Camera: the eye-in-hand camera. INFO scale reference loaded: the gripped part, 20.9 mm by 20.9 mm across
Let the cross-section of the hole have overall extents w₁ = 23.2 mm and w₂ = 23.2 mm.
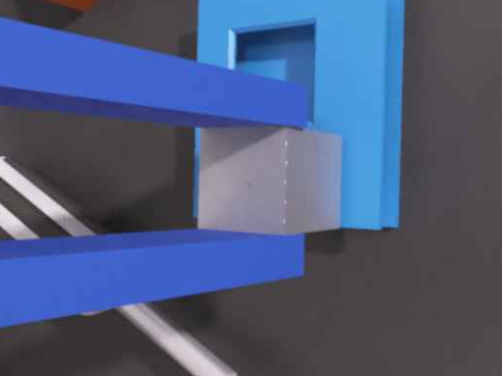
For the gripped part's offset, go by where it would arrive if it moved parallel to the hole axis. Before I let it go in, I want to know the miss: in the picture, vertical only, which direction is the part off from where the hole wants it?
Down

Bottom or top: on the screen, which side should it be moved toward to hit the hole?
top

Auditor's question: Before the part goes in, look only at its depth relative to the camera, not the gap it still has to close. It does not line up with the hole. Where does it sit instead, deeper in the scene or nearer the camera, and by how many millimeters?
Nearer the camera, 14.8 mm

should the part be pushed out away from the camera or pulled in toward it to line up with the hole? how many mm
pushed out away from the camera, 14.8 mm

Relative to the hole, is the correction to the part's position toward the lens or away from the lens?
Away from the lens
